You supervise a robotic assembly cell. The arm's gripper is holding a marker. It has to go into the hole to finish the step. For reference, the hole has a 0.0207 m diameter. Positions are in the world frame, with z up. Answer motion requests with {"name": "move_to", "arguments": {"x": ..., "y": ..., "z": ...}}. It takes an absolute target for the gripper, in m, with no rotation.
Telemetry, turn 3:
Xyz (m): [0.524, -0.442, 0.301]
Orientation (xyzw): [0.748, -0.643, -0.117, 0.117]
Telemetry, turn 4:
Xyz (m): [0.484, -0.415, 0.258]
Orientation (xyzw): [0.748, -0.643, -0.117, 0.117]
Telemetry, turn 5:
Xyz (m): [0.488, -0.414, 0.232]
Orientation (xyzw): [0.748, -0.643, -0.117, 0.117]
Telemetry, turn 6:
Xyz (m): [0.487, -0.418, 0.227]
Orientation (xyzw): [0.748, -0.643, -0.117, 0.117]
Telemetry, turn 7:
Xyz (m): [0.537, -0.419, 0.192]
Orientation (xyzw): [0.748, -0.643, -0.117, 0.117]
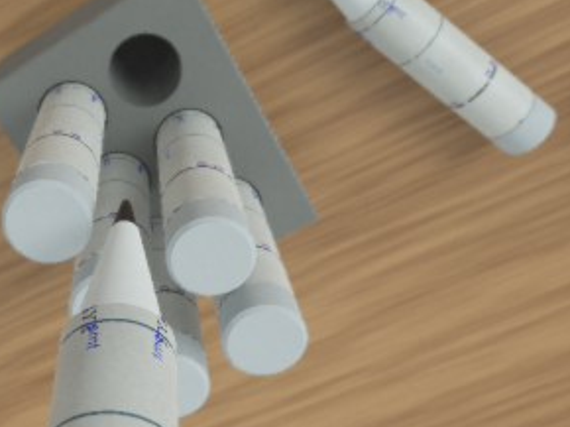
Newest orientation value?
[0.748, -0.643, -0.117, 0.117]
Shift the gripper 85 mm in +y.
{"name": "move_to", "arguments": {"x": 0.537, "y": -0.334, "z": 0.192}}
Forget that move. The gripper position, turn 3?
[0.524, -0.442, 0.301]
